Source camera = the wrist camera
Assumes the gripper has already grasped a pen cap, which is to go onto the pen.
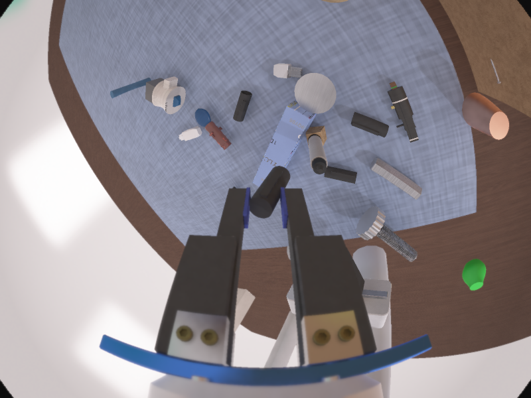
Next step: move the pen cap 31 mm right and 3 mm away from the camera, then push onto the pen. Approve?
No. Swing the pen cap's tail end 11° right, pivoting on its leading end. Then make that move, and push it straight on.
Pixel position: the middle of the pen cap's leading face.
(280, 175)
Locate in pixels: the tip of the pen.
(320, 171)
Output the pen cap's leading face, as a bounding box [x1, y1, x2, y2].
[270, 165, 290, 183]
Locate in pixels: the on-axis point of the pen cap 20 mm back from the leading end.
(272, 188)
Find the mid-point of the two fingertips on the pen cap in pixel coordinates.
(265, 193)
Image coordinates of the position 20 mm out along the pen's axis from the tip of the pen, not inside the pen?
(322, 183)
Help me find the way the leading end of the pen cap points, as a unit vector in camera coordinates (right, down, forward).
[0.35, -0.56, 0.75]
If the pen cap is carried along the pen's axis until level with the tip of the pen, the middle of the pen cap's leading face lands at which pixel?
(282, 167)
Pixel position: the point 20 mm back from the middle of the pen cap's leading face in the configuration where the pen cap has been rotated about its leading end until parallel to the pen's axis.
(277, 189)
